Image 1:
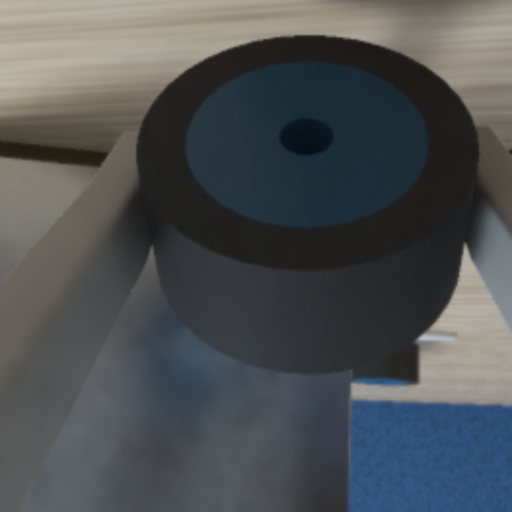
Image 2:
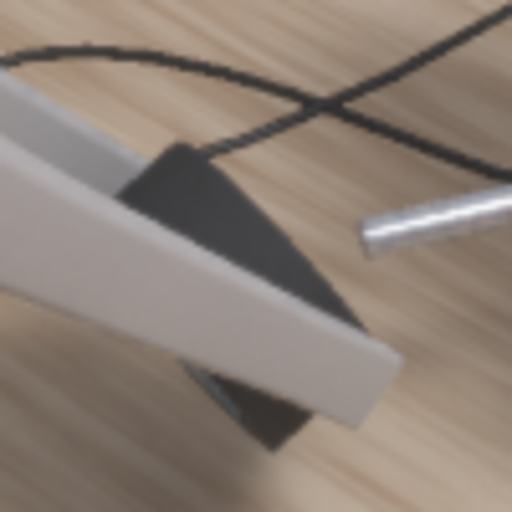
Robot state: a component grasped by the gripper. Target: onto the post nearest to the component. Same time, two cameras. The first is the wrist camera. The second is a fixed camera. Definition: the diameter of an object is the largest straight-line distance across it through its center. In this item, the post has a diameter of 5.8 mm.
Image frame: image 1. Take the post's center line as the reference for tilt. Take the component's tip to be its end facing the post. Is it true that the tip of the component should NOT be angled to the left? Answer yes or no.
no

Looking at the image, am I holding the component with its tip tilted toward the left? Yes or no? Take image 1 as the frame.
No

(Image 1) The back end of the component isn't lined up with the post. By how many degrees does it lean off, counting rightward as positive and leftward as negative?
-11°

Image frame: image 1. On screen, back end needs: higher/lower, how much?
Lower, 28°

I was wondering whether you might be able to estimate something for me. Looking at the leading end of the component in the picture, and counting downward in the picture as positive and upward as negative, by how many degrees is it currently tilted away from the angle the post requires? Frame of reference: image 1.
+28°

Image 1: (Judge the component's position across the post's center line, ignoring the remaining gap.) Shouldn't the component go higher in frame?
Yes

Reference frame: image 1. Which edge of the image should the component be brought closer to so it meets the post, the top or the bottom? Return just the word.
top

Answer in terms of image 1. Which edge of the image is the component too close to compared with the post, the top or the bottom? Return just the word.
bottom
